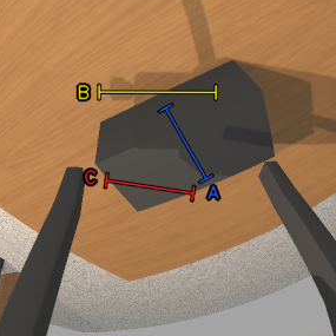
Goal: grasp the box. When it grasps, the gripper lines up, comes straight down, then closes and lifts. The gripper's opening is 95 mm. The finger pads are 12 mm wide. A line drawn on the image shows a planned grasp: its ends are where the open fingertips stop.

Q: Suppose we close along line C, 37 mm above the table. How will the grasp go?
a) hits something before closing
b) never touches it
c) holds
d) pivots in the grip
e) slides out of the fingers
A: e
